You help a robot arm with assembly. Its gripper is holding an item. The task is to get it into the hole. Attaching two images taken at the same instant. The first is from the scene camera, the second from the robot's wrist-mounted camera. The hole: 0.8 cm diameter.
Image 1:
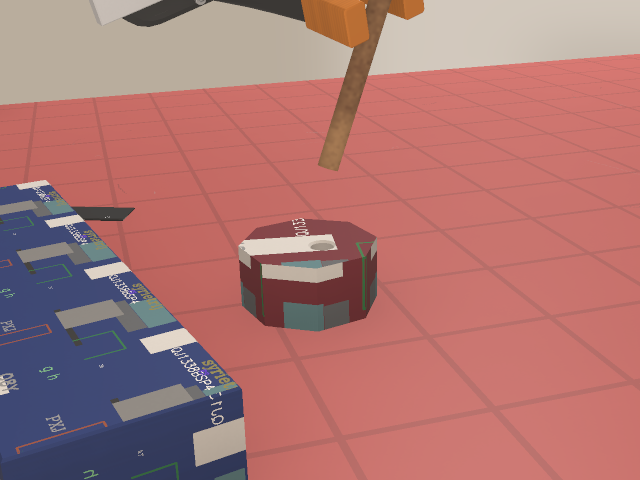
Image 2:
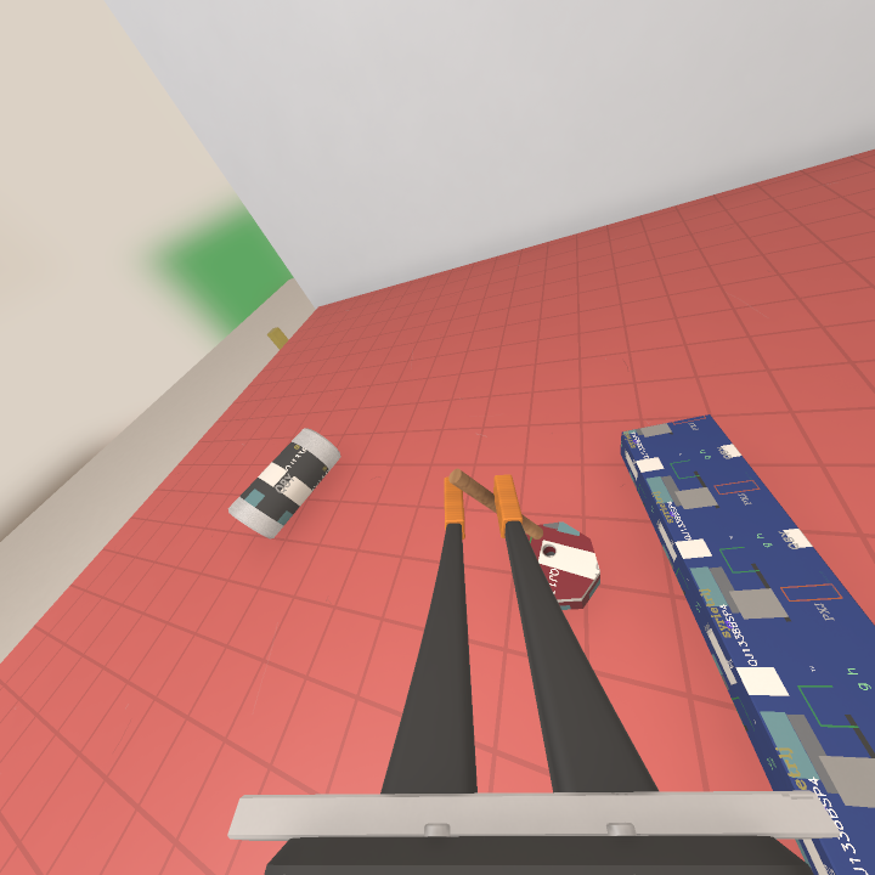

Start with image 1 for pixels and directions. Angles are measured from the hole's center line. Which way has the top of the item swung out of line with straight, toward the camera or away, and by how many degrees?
Away from the camera, 11°
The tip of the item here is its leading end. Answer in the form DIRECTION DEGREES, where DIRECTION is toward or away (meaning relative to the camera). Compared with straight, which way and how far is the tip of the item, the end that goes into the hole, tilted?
toward 11
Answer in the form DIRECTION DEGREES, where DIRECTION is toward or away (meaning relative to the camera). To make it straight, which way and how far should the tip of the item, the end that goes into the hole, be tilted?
away 11
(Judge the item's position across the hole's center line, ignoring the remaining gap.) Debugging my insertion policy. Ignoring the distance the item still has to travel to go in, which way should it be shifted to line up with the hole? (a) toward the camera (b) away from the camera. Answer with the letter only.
a
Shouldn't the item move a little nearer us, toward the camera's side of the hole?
Yes
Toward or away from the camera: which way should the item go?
Toward the camera
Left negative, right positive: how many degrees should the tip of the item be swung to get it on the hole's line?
19°
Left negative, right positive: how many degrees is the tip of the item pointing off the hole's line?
-19°
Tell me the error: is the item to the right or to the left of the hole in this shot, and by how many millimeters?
To the right, 2.5 millimeters
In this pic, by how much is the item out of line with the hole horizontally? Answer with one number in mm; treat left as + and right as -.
-2.5 mm
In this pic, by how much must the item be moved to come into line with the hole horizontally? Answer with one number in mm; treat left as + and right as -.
+2.5 mm
